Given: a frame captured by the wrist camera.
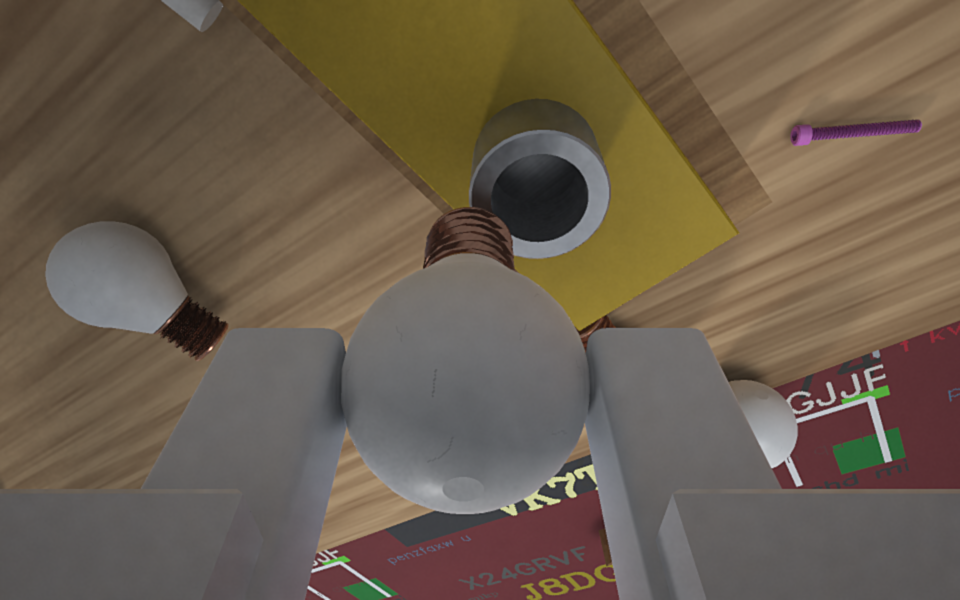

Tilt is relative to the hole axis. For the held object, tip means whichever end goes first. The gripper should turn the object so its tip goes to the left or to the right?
So the tip goes to the right.

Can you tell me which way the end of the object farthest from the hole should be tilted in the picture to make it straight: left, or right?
Left

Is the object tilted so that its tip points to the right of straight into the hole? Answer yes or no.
no

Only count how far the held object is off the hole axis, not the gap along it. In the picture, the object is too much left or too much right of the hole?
Too much left

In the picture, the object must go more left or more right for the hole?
More right

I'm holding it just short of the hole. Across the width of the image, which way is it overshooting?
To the left.

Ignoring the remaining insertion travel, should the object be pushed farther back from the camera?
No.

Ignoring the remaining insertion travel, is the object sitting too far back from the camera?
Yes.
